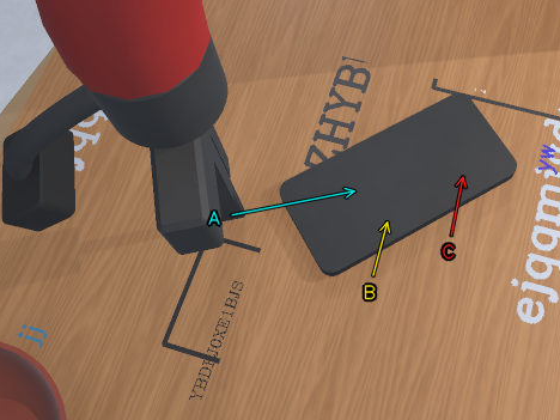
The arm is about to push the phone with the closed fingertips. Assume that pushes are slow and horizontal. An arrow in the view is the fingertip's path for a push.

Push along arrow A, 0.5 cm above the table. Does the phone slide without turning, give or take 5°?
Yes.
